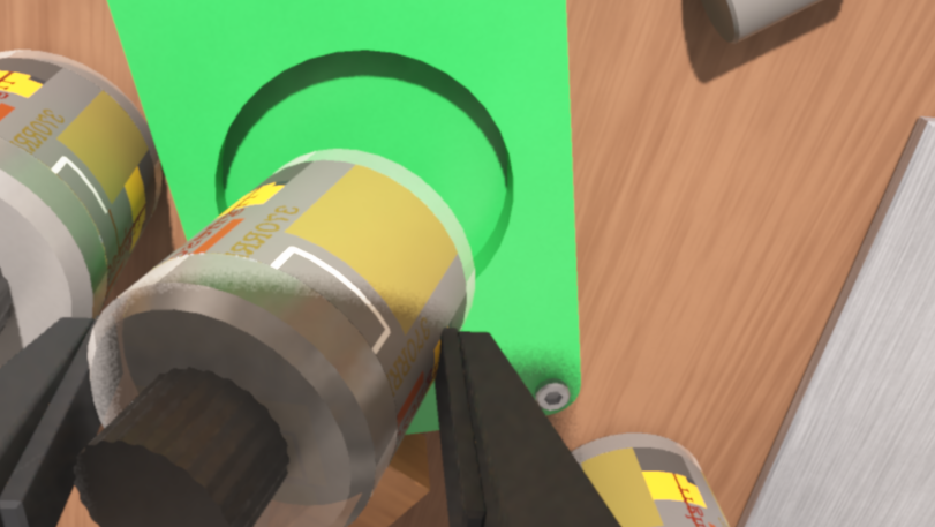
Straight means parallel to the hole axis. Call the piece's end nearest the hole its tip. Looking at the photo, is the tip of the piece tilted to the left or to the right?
To the right.
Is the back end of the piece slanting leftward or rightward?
It slants leftward.
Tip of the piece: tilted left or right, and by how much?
Right by 22°
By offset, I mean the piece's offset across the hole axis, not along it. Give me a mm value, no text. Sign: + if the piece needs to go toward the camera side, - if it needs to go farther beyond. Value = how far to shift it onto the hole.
6.8
